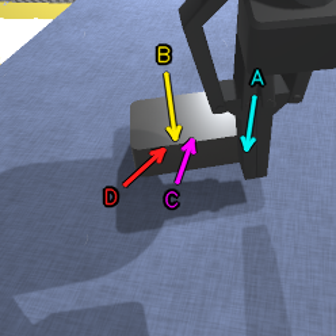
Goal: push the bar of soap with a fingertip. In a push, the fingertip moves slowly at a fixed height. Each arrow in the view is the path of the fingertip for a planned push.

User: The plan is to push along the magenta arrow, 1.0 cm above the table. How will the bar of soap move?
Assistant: It slides along with almost no turn.
